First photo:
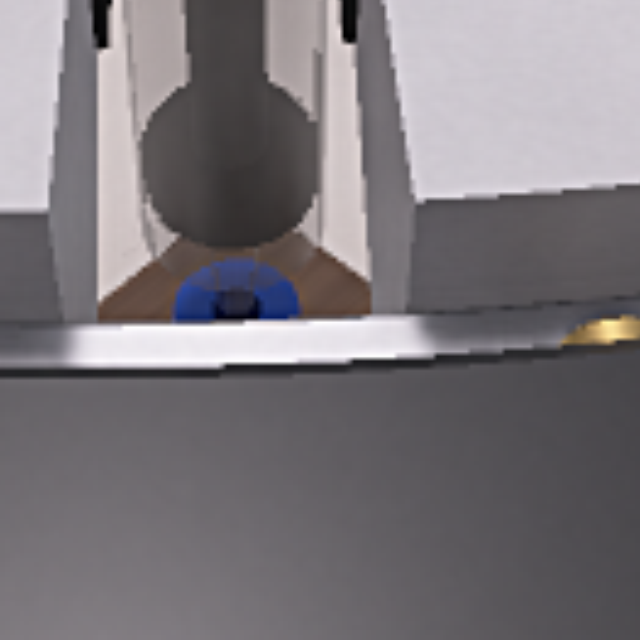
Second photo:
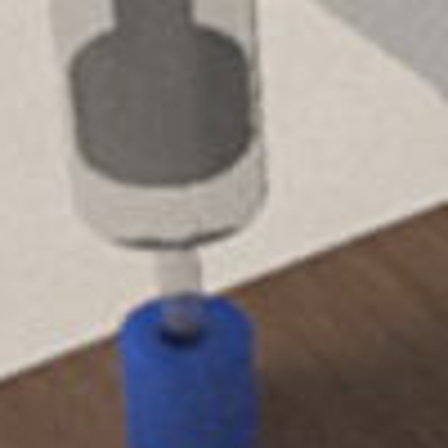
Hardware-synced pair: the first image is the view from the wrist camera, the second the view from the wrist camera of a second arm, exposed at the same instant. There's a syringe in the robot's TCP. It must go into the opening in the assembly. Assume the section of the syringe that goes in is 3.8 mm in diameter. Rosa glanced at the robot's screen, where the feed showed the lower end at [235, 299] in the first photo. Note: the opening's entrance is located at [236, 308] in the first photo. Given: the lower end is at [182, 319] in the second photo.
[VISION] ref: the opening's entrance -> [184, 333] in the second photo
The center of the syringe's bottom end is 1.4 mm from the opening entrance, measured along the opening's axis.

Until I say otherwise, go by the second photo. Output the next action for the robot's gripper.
It's lined up and straight, so guide it straight in.
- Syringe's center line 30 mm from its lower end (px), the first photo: [228, 86]
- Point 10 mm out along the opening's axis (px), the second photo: [178, 231]
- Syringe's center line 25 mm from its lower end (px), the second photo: [157, 48]
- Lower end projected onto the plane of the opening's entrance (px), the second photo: [183, 334]
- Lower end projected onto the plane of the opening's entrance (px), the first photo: [235, 307]
